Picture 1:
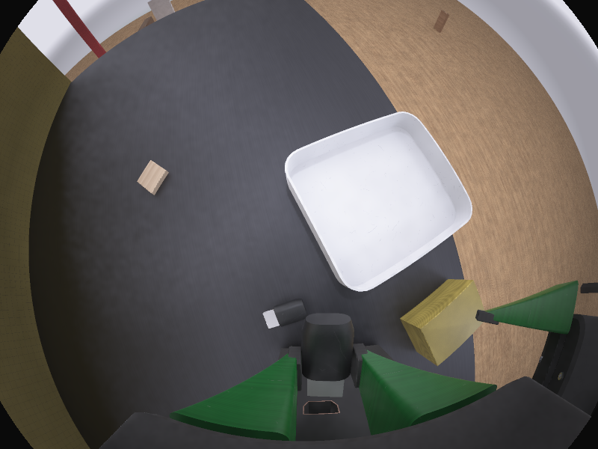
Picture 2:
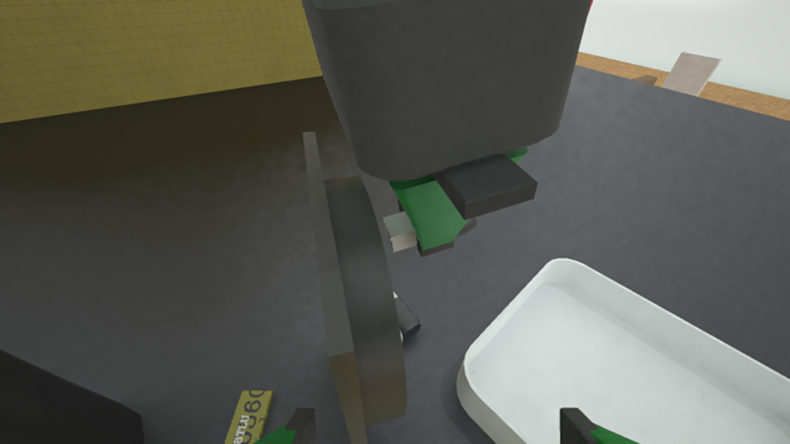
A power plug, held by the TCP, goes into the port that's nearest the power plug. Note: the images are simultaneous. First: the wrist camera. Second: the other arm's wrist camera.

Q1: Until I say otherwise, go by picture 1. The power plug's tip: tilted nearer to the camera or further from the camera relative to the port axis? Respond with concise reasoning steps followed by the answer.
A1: Tip at (325, 389)
30 mm back along its center line: (327, 345)
If it were straight, that would be at (327, 341)
The difference has a component of 3.3 px nearer to the camera
At about 0.67 px/mm, that's 3.3 / 0.67 = 4.9 mm
Its rear end leans asin(4.9 / 30) = 9° that way, so its tip points further from the camera
So: further
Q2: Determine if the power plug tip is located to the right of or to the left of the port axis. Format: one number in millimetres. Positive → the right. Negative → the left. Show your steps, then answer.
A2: Tip at (325, 389), port at (320, 407)
Gap along the axis ≈ 12.8 mm
Pushed straight in, it lands at (324, 407)
Its miss has a component of 3.5 px to the right
Scale that way ≈ 1.79 px/mm
Offset = 3.5 / 1.79 = 2.0 mm
So: 2.0
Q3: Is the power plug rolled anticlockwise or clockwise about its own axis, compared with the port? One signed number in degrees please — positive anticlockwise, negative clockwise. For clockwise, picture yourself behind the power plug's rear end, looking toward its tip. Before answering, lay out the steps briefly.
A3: Across its tip, its midline runs from (308, 389) to (342, 390)
Matched to the port, that would run from (308, 390) to (342, 388)
So it's rolled about 7° clockwise
So: -7
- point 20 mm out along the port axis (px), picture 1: (322, 379)
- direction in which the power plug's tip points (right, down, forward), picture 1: [0.01, 1.00, -0.02]
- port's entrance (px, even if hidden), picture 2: (363, 238)
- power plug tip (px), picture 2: (388, 236)
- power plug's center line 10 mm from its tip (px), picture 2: (406, 230)
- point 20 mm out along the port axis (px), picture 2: (400, 231)
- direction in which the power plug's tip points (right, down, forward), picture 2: [-0.95, 0.29, -0.12]
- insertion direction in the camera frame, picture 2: [-0.96, 0.16, -0.21]
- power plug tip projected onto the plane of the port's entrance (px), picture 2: (364, 240)
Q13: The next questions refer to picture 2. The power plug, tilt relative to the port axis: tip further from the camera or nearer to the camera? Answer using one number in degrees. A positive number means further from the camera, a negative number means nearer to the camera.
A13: 6
